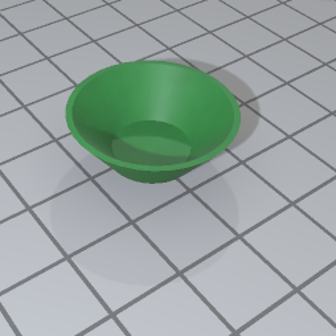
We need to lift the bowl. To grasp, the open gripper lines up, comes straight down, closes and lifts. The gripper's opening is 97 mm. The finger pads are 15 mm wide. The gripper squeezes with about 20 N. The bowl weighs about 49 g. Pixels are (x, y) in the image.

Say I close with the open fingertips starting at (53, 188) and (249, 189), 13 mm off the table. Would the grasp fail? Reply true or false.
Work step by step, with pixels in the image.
Way in: clear.
The fingers overlap it by 17 mm from their tips.
They only catch its edge, so the first finger pushes it aside.
Answer: true
